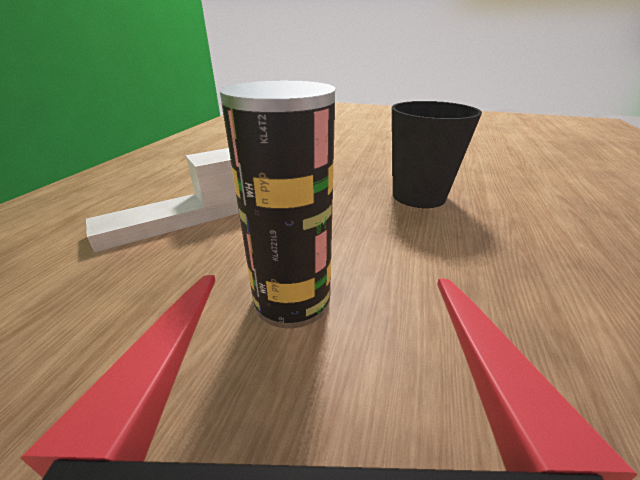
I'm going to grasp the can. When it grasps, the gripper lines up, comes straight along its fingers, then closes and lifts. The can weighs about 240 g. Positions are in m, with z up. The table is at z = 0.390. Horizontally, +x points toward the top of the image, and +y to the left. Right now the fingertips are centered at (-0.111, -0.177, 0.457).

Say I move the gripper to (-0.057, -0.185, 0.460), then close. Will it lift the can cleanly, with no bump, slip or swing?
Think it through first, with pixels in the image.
Open fingertips: (254, 211) and (423, 213)
Their height above the table: 0.070 m
Way in: a finger hits the can at (248, 229).
Answer: No

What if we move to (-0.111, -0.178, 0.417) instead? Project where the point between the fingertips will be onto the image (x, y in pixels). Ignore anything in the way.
(326, 341)

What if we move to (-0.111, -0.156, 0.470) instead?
(275, 255)
